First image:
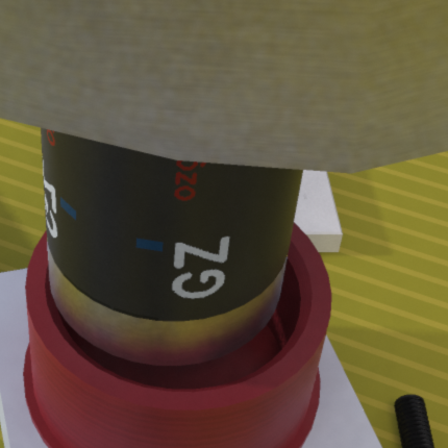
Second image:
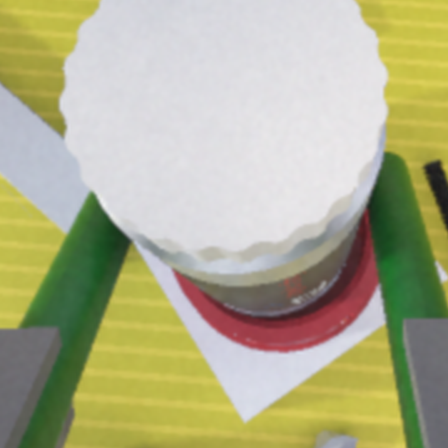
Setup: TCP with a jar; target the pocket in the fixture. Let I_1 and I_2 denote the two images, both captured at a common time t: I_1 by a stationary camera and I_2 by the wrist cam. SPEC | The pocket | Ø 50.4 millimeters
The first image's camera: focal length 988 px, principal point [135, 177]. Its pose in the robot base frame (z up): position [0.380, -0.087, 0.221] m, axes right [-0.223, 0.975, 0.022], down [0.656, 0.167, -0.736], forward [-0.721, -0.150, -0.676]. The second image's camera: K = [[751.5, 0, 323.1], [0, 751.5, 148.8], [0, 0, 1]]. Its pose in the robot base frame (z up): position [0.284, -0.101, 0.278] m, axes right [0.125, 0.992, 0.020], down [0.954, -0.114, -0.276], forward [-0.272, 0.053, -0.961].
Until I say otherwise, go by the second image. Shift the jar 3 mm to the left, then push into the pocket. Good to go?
No. That move goes the wrong way. Shift the jar 3 mm to the right. Then slide it straight in.
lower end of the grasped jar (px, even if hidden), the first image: [164, 278]
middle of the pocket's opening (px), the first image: [178, 280]
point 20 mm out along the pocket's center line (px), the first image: [183, 210]
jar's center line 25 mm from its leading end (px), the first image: [170, 189]
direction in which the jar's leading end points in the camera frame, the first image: [-0.02, 0.74, 0.68]
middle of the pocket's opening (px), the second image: [277, 228]
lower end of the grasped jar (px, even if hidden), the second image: [267, 230]
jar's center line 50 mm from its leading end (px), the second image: [255, 190]
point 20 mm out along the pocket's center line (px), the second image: [274, 215]
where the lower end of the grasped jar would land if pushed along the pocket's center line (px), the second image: [267, 230]
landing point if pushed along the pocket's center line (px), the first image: [164, 278]
